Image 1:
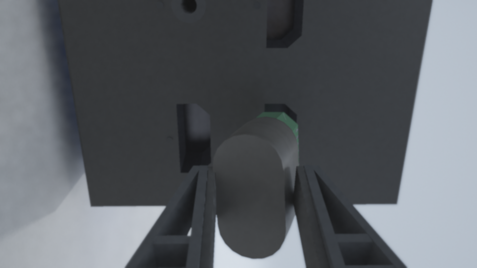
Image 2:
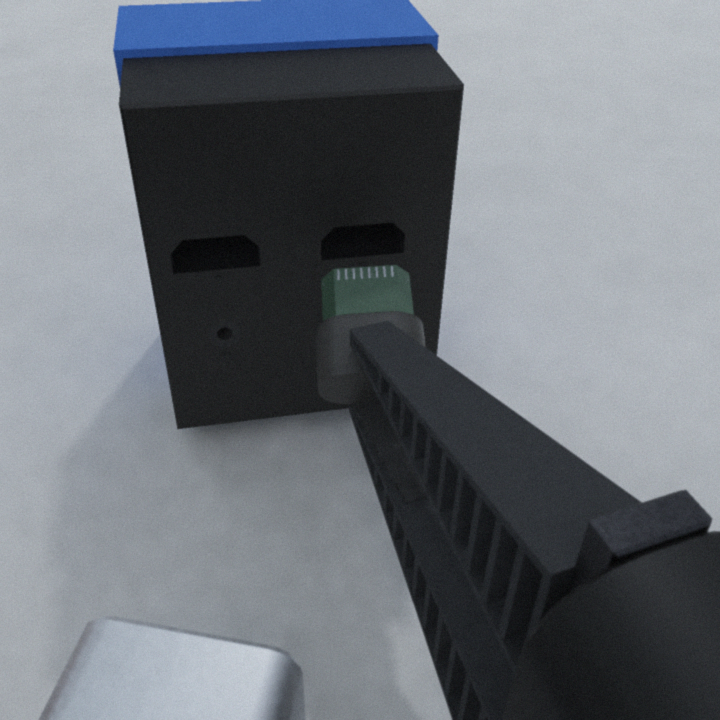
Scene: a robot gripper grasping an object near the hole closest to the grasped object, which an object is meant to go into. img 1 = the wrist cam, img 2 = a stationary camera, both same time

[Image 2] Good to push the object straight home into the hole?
No. Swing the object's tail end 12.6° to the right and 15.1° toward the viewer, pivoting on its leading end. Twist it 4.9° clockwise, as seen from its tail end. Shift the object 0.30 cm to the right. Then push it straight in.
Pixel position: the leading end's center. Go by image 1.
[281, 152]
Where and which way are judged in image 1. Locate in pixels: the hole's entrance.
[279, 139]
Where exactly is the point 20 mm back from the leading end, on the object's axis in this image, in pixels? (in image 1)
[265, 176]
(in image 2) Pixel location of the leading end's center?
[365, 277]
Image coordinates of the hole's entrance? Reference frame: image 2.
[363, 240]
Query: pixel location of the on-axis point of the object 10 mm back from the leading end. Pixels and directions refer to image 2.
[367, 308]
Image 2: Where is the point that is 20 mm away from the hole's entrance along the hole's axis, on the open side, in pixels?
[378, 279]
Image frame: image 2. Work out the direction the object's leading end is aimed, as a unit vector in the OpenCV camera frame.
[-0.06, -0.84, 0.54]
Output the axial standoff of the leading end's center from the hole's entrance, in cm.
1.64
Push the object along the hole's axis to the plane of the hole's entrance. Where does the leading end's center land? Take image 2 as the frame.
[353, 245]
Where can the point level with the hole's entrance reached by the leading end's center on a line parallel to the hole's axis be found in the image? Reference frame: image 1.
[275, 131]
